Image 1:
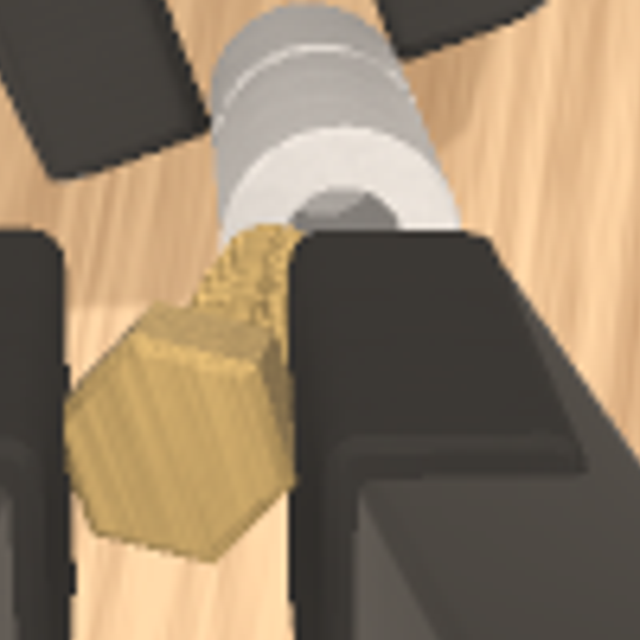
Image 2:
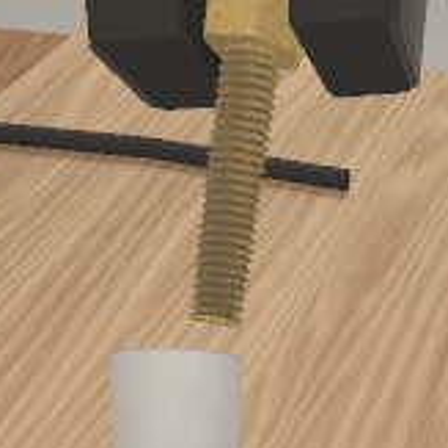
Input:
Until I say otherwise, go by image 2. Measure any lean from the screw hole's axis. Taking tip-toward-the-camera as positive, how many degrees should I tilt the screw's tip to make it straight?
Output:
7 degrees
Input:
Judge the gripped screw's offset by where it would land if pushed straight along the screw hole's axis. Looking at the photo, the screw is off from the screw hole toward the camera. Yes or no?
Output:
Yes
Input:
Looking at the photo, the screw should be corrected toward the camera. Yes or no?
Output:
No
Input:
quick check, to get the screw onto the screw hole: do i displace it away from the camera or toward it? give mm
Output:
away from the camera, 0.8 mm
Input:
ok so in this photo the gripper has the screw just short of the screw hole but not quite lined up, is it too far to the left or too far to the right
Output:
too far to the right
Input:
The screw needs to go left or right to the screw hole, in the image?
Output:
Left
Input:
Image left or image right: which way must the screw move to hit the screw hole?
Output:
Image left
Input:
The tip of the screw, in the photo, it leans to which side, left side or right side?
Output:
left
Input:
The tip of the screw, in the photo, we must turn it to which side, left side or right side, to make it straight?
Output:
right
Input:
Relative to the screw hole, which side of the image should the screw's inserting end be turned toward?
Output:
Right
